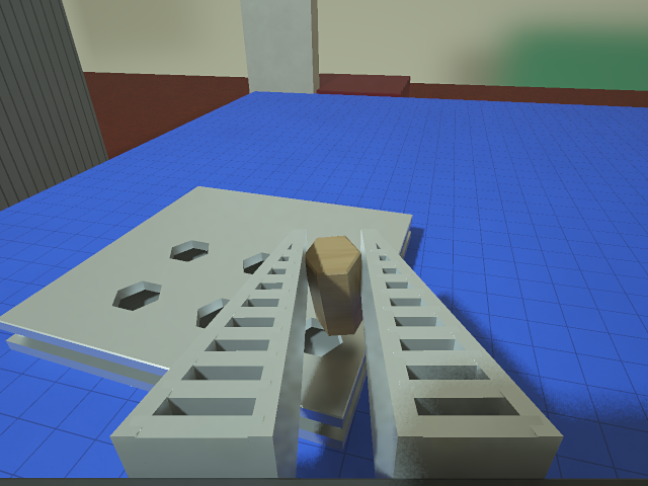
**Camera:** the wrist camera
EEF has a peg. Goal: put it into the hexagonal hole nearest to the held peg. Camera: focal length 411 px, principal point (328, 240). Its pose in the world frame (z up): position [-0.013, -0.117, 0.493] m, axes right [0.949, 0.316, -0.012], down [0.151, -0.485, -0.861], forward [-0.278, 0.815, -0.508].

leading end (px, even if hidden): (341, 317)
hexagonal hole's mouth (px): (315, 336)
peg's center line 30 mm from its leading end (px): (332, 260)
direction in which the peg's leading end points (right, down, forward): [0.11, 0.69, 0.72]
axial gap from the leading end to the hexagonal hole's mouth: 7 mm
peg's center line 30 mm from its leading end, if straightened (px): (341, 242)
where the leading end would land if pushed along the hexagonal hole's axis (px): (340, 332)

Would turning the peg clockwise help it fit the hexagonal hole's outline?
Yes.

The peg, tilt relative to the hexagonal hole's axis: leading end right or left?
right

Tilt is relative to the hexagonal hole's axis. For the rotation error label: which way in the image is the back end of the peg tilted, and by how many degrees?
Left, 6°

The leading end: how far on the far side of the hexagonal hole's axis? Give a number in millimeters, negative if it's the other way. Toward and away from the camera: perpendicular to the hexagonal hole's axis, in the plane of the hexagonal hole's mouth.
2

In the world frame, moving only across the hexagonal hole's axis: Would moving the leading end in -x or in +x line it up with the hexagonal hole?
-x

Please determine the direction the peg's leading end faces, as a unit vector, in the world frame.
[0.01, 0.28, -0.96]

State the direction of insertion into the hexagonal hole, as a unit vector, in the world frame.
[0.00, 0.00, -1.00]

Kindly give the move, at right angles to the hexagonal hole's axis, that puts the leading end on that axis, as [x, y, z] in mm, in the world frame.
[-7.9, -4.5, 0.0]

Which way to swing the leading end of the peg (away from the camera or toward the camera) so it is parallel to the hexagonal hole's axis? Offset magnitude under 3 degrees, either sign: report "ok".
toward

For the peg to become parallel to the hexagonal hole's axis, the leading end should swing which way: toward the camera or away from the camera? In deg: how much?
toward, 16 degrees
